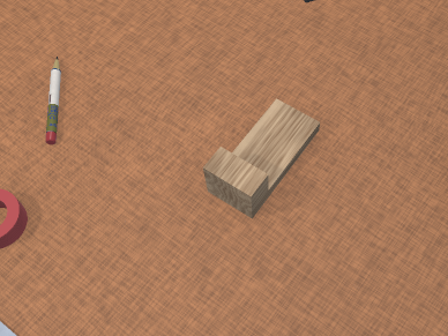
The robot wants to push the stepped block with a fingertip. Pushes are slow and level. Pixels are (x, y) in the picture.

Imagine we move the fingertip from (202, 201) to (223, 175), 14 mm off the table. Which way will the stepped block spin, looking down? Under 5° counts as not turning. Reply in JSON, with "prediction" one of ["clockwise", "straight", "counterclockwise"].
{"prediction": "clockwise"}
